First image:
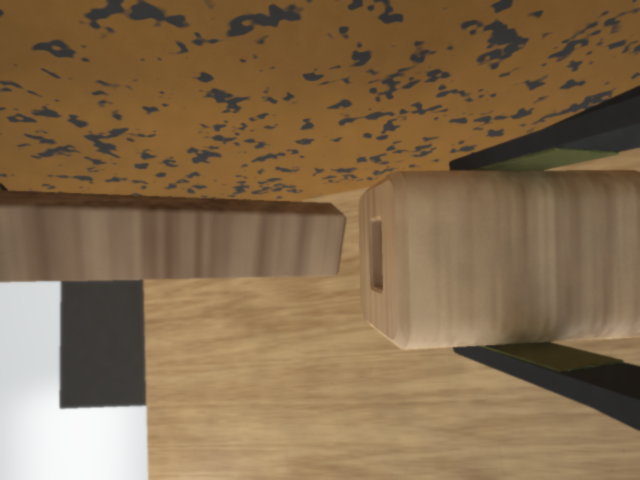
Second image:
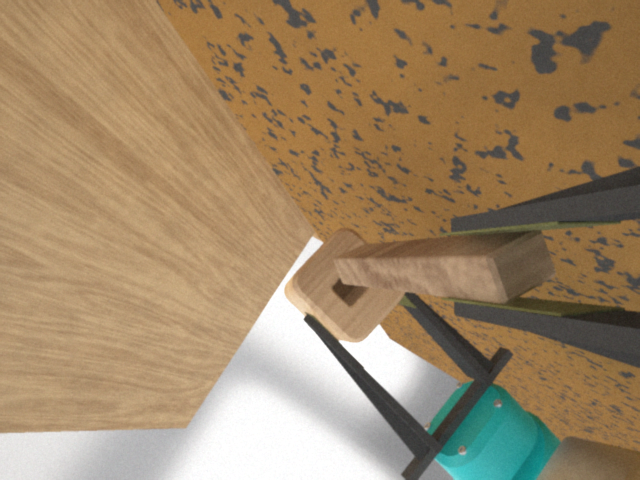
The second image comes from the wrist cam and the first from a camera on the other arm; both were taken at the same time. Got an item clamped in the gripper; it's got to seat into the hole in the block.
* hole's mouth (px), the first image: (375, 254)
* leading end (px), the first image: (336, 238)
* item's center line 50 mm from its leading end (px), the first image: (154, 237)
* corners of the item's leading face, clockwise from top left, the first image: (333, 206), (346, 217), (338, 271), (327, 257)
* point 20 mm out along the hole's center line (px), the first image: (304, 256)
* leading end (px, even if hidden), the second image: (354, 263)
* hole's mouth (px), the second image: (354, 283)
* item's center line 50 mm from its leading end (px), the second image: (407, 264)
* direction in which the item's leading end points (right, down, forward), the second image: [-0.32, 0.03, 0.95]
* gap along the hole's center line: 10 mm
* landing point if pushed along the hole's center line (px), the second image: (349, 266)
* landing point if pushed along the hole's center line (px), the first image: (369, 238)

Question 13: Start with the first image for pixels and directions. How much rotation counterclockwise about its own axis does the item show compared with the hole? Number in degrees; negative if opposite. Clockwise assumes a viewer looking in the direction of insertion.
-21

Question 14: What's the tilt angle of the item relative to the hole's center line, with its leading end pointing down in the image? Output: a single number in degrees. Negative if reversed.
+1

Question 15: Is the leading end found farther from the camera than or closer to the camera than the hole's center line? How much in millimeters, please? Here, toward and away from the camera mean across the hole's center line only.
farther, 7 mm

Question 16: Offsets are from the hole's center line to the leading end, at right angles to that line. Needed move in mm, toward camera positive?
7 mm

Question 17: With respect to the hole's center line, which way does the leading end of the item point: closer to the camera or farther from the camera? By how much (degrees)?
farther, 12°

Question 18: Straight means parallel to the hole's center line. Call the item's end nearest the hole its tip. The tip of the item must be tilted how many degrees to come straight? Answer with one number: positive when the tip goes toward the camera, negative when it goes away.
+12°

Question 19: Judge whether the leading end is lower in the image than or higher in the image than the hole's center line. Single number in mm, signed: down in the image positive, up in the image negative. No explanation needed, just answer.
-5

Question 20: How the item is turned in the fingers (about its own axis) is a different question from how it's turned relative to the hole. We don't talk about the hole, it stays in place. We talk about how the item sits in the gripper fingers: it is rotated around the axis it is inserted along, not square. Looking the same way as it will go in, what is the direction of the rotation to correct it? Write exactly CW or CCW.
CW
